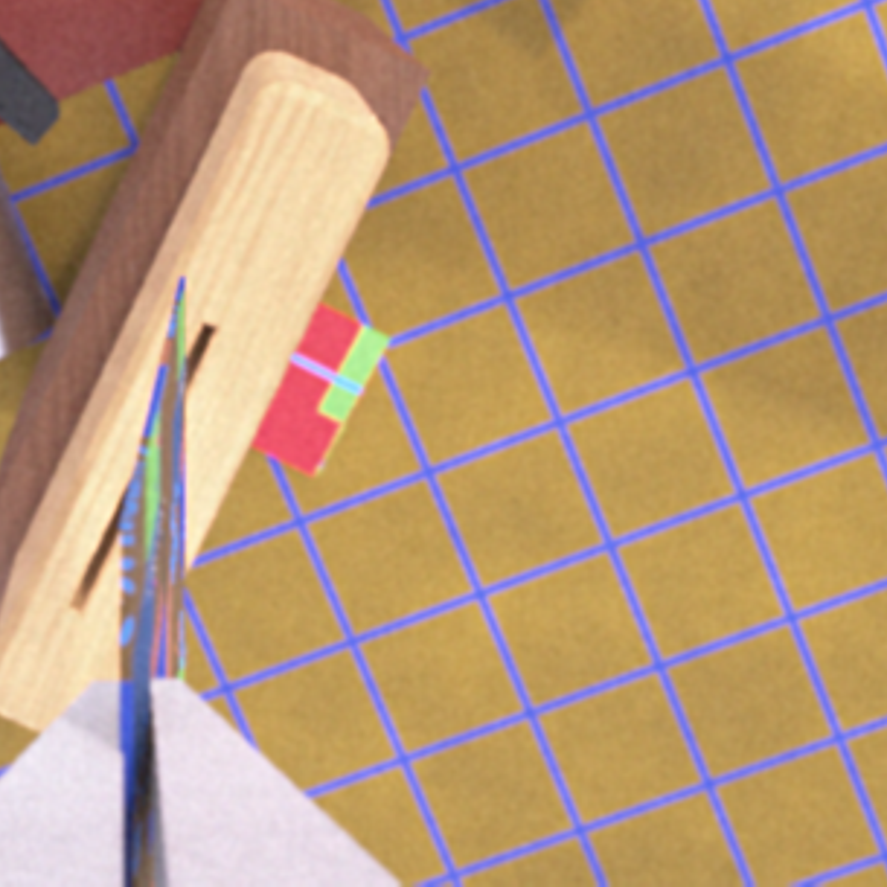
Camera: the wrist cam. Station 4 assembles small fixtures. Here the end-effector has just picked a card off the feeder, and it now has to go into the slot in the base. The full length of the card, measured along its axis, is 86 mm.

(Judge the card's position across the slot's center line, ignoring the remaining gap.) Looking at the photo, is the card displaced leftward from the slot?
No

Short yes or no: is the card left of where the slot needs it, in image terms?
No

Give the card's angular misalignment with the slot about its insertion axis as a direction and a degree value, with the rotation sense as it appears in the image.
anticlockwise 24.6 deg

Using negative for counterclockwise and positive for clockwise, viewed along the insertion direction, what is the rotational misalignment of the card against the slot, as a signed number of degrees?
-24.6°

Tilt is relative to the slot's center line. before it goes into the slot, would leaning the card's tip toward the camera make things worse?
no

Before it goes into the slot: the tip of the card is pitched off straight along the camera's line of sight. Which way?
Away from the lens

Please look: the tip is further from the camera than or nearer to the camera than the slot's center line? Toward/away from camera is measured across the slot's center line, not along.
nearer

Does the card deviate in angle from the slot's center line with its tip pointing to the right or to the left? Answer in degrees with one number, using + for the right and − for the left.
2.2

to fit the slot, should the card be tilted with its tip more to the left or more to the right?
left

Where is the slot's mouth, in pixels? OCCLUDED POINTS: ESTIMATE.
(141, 471)

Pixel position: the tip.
(182, 464)

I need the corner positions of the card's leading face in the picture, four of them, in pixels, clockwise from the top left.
(179, 285), (186, 285), (185, 642), (179, 642)

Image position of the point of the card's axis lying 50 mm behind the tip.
(158, 641)

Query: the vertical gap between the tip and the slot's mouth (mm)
28.5 mm

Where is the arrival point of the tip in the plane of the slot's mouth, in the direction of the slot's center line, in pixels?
(185, 383)

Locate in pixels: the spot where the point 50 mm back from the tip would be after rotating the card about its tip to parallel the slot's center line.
(173, 690)
